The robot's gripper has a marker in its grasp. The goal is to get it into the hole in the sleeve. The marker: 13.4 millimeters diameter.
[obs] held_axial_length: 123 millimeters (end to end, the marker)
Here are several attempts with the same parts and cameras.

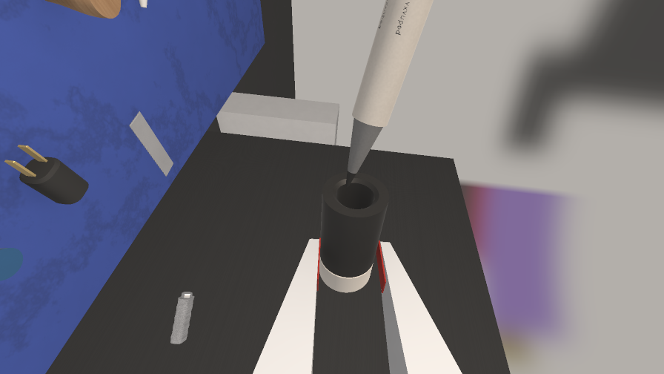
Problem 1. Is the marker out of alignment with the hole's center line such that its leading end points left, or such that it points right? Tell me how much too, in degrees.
10° left
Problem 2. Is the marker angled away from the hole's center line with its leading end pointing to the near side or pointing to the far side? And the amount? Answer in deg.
11° to the near side
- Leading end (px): (347, 186)
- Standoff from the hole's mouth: 1.7 mm

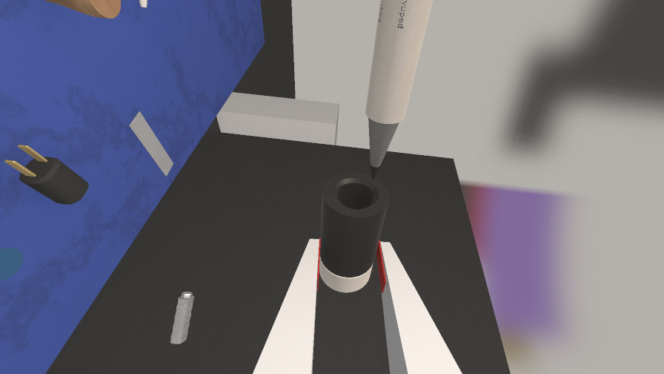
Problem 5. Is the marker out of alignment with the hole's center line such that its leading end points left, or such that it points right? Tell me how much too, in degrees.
0°
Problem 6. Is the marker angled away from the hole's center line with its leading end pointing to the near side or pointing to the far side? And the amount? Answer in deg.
2° to the far side
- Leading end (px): (372, 177)
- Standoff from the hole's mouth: 5.2 mm

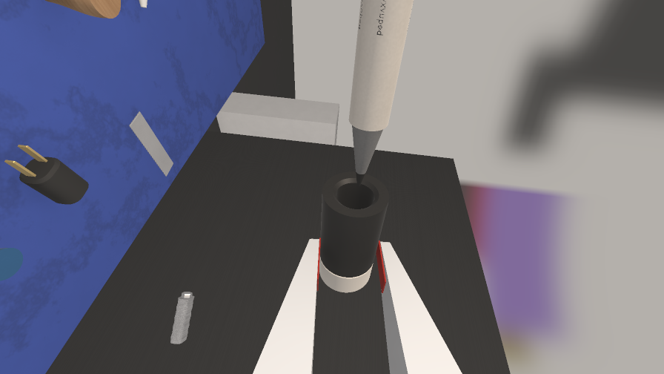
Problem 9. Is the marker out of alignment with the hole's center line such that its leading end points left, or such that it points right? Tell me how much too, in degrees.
0°
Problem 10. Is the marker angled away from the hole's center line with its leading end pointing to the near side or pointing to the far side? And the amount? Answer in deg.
1° to the far side
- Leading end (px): (358, 185)
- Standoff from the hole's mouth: 3.6 mm

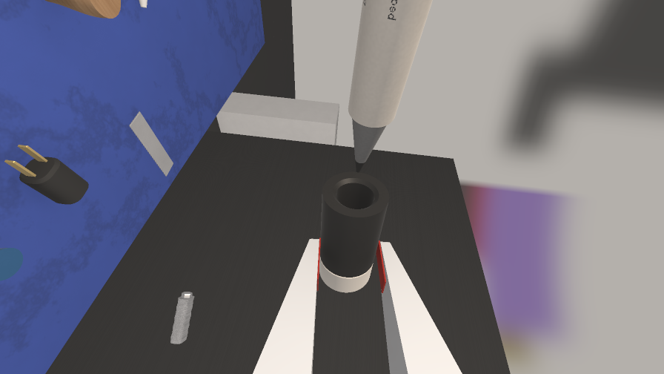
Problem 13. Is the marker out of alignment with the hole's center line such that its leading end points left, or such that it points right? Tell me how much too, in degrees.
3° left
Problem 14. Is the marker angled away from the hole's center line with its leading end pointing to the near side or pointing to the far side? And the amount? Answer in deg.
16° to the far side
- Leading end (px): (358, 171)
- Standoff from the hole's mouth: 15.0 mm

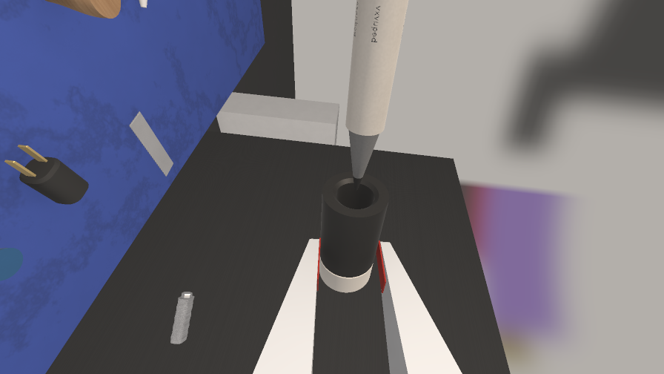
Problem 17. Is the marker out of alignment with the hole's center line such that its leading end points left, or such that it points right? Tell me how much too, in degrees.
0°
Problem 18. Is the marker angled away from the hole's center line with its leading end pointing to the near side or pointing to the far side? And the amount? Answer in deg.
0°
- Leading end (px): (356, 189)
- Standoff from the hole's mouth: 1.4 mm

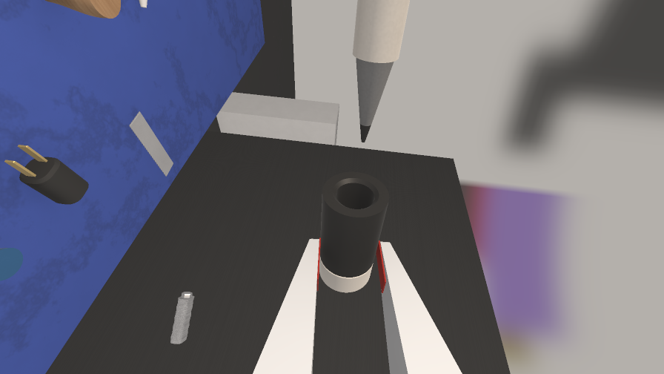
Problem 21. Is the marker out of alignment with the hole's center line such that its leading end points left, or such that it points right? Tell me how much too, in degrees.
0°
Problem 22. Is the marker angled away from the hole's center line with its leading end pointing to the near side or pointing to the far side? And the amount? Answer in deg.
0°
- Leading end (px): (363, 141)
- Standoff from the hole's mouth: 24.7 mm
